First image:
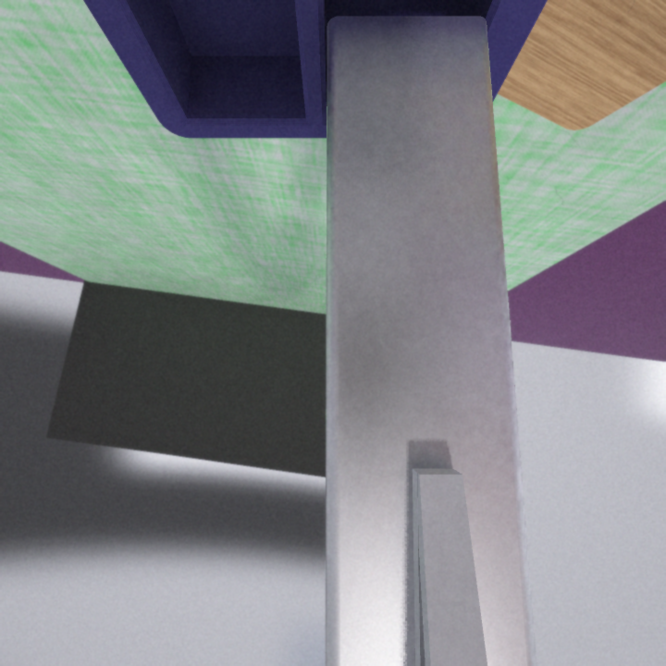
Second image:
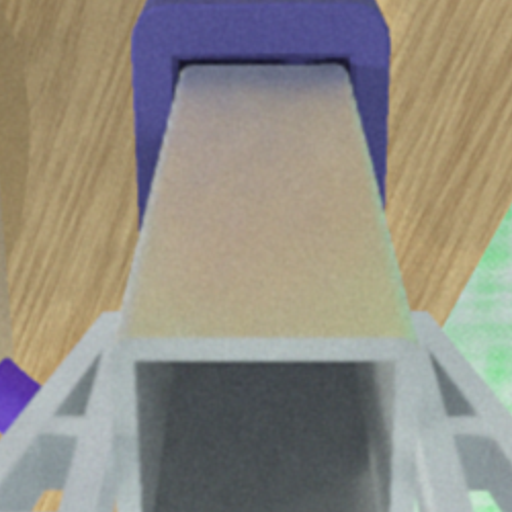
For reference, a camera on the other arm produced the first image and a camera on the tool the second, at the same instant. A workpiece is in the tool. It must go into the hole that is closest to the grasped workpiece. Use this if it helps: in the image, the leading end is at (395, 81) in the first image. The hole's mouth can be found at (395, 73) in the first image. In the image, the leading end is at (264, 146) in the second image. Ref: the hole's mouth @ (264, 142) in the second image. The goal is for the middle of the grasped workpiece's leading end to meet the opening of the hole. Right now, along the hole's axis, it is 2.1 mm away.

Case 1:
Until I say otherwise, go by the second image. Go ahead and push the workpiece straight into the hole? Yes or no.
Yes. It's lined up and straight, so push it straight in.
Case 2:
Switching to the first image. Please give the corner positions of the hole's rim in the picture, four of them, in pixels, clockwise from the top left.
(323, 3), (493, 3), (445, 122), (326, 122)
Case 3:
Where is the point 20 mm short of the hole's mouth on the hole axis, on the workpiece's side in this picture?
(398, 155)
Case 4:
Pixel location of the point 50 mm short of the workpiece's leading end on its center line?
(402, 301)
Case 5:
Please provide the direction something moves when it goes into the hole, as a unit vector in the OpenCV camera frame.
[0.00, -0.99, 0.17]
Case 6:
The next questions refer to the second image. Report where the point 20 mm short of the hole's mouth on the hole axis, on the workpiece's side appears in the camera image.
(264, 177)
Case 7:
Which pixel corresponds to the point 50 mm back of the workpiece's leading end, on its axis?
(264, 249)
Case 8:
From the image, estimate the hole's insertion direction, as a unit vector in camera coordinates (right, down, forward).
[0.03, -0.36, 0.93]
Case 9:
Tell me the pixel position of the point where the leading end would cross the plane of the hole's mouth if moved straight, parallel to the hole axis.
(264, 142)
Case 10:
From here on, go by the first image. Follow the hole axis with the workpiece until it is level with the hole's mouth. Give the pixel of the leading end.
(395, 73)
